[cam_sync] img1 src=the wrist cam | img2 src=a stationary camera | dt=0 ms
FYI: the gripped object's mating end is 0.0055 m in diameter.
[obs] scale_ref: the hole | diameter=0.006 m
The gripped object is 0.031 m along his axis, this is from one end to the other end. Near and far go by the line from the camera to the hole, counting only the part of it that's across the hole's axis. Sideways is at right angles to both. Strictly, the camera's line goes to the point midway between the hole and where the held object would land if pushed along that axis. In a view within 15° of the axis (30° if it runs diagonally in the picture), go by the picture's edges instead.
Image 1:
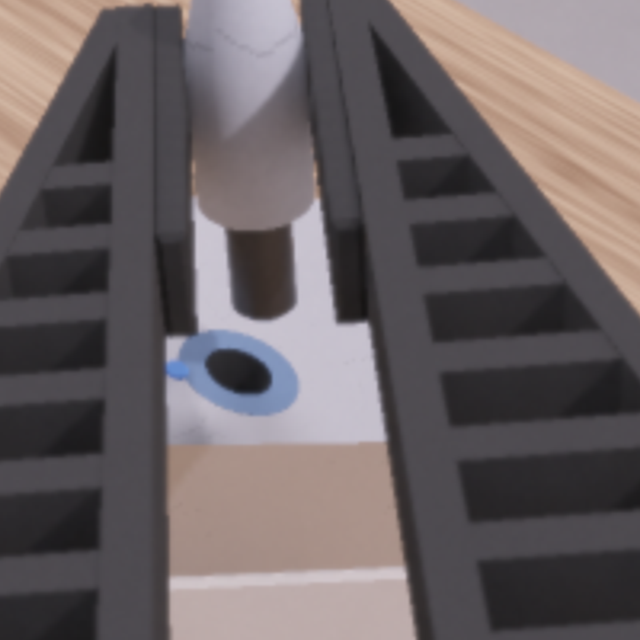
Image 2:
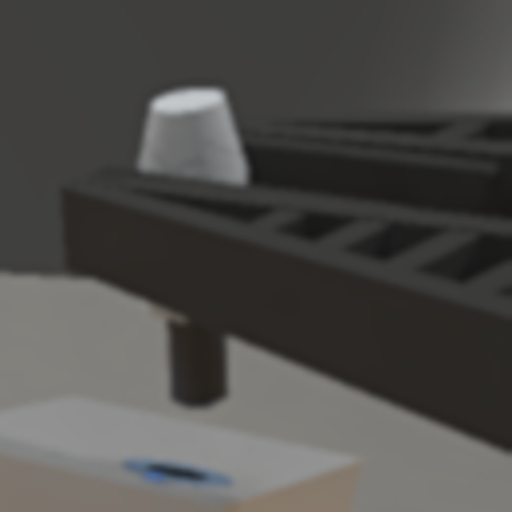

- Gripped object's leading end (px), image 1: (265, 307)
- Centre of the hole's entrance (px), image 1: (238, 372)
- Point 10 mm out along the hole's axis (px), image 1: (273, 280)
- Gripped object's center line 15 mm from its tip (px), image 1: (252, 154)
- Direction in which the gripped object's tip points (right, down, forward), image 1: [0.09, 0.85, 0.51]
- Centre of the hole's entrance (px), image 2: (177, 472)
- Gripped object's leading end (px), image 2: (199, 402)
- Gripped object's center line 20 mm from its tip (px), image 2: (192, 215)
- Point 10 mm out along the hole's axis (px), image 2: (199, 377)
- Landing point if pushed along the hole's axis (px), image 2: (182, 474)
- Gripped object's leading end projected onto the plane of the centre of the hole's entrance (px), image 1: (238, 377)

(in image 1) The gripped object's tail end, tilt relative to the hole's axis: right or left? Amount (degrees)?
20.3° left

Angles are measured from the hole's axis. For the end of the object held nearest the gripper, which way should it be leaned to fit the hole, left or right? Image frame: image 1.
right
